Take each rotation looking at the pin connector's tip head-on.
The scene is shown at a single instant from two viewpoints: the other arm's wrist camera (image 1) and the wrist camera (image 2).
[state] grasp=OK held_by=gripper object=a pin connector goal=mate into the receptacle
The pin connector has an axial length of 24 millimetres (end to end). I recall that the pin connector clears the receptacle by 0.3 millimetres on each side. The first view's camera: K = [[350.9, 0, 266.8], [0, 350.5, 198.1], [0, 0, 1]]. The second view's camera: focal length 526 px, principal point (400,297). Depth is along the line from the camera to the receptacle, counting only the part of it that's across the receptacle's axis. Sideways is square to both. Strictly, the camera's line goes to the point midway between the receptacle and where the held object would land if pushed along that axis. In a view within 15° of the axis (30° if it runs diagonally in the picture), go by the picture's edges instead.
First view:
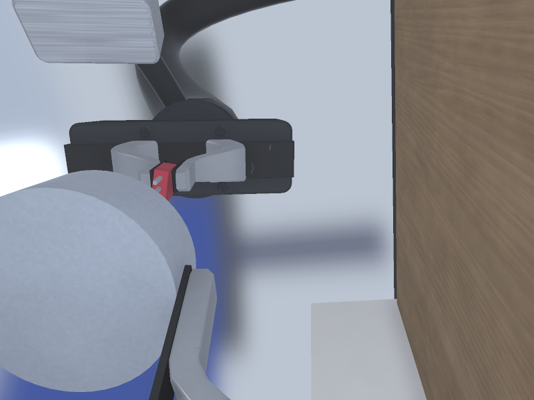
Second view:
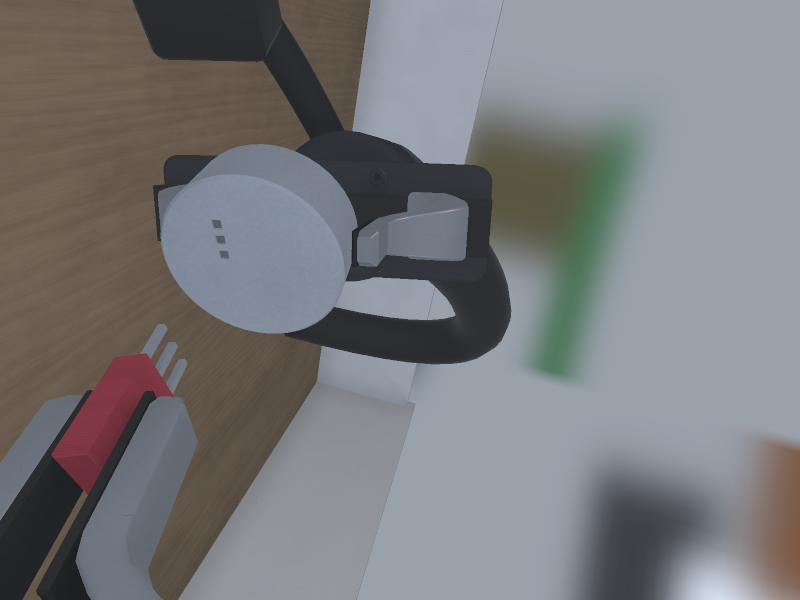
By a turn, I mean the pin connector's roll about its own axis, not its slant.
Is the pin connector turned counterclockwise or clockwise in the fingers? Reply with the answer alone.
clockwise

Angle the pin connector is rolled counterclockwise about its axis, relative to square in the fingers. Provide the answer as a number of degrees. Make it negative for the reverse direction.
-11
